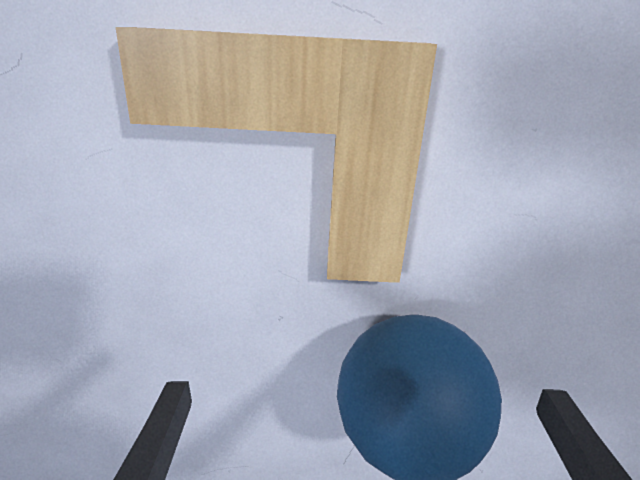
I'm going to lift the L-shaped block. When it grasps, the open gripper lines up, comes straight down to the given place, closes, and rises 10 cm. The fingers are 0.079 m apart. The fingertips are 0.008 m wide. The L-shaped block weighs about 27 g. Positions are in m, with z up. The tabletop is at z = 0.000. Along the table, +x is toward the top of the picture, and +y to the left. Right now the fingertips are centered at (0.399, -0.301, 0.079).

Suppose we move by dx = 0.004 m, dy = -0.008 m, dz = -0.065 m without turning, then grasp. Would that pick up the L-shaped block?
No.

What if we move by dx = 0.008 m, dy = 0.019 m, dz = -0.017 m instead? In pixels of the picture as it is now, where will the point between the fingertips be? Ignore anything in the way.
(286, 319)
